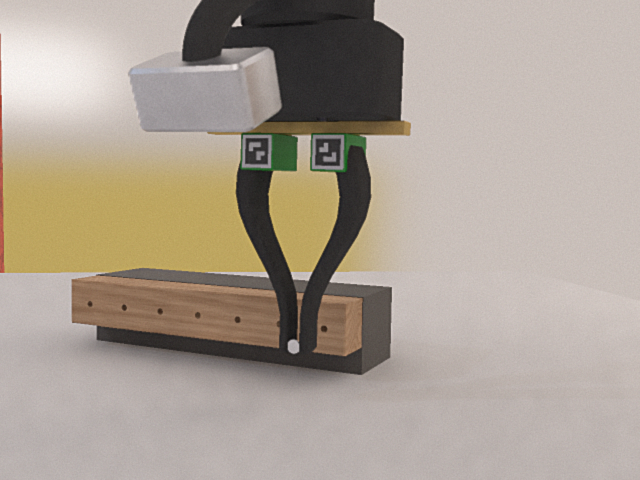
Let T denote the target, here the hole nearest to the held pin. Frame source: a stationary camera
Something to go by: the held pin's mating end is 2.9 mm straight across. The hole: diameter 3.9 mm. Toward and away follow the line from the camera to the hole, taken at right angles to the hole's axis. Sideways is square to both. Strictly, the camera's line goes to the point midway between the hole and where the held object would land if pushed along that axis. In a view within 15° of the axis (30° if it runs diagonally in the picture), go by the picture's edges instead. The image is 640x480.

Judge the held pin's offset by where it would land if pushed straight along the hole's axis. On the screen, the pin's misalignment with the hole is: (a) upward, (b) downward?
(b) downward
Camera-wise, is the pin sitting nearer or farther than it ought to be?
nearer
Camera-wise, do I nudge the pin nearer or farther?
farther
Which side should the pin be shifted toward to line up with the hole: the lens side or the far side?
the far side
